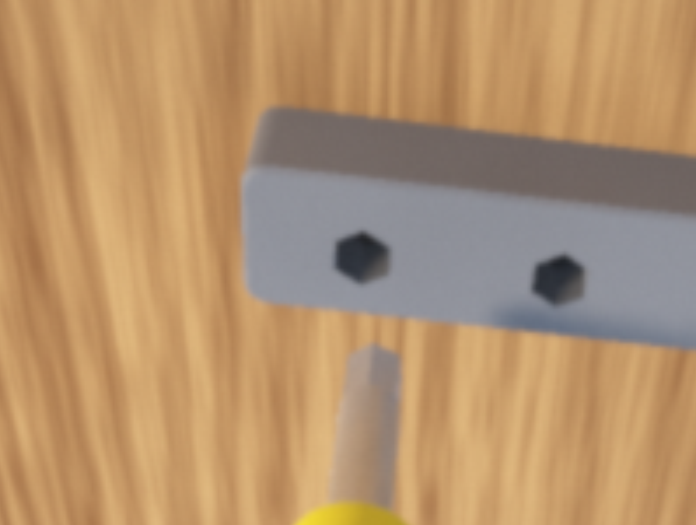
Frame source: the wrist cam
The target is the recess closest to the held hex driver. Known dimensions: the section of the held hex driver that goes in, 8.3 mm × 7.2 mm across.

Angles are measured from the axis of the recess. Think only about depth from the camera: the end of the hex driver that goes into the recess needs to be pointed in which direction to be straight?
Toward the camera

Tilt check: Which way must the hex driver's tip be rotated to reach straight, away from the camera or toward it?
The tip must be rotated 3° toward the camera.

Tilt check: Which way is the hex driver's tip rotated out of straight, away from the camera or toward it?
The tip is rotated 3° away from the camera.

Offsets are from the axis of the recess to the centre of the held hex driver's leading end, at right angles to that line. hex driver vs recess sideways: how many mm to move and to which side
4 mm, left

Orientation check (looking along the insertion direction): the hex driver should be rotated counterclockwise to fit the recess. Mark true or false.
False

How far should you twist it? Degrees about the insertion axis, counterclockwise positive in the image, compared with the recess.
-6

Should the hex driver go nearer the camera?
Yes

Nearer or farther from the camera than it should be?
farther

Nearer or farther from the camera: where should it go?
nearer
